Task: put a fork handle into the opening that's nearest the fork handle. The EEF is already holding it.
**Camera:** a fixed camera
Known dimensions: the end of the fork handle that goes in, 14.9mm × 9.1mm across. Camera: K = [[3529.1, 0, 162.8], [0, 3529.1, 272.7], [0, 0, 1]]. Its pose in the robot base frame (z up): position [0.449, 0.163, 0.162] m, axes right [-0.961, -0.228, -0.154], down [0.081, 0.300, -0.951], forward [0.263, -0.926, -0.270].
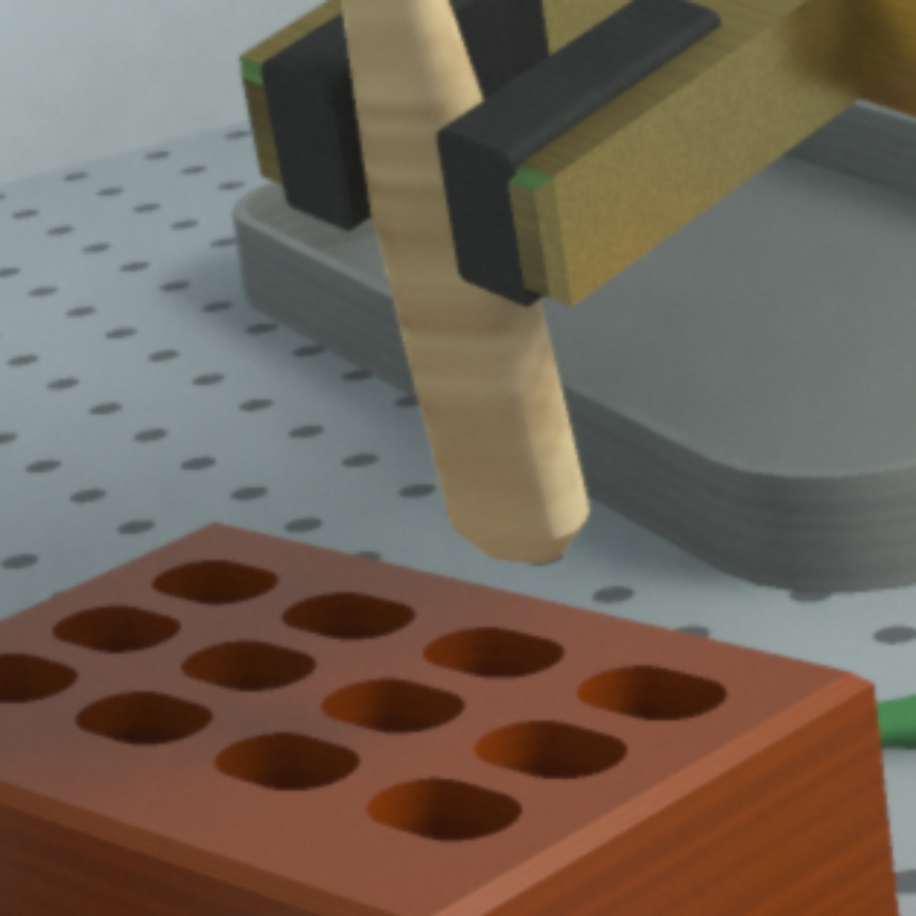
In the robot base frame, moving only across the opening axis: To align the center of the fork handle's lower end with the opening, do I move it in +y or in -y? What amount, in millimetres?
+y, 2.2 mm
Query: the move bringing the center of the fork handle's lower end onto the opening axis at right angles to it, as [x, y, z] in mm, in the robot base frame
[0.0, 2.2, 0.0]
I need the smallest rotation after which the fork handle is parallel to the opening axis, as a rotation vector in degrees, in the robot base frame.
[14, -3, 0]
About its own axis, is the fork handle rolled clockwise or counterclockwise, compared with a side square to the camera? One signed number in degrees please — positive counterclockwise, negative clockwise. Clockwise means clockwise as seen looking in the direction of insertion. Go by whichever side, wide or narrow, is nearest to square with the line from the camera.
-32
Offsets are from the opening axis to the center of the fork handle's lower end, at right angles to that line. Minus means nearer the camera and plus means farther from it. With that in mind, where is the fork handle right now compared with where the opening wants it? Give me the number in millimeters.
+2.1 mm
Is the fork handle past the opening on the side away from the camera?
Yes
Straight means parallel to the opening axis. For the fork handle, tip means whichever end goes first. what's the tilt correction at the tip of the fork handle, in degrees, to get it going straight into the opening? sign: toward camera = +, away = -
+13°
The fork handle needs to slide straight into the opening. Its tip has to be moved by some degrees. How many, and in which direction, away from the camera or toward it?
13 degrees, toward the camera.
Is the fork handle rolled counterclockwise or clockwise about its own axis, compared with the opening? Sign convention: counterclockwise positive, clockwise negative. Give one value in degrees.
+16
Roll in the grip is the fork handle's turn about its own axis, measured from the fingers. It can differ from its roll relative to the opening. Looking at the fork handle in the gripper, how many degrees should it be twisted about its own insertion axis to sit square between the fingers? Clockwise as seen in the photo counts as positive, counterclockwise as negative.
19°
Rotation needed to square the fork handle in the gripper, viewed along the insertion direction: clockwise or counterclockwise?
Clockwise
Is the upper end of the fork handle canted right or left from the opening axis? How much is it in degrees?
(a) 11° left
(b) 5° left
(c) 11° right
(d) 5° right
b
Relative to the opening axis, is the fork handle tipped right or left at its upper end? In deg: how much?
Left, 5°
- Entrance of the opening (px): (550, 749)
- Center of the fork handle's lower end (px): (526, 546)
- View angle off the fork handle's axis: 56°
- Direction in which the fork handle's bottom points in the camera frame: [0.25, 0.85, 0.47]
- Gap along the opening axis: 21.7 mm
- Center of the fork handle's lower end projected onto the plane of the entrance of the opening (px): (552, 740)
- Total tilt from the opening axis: 14°
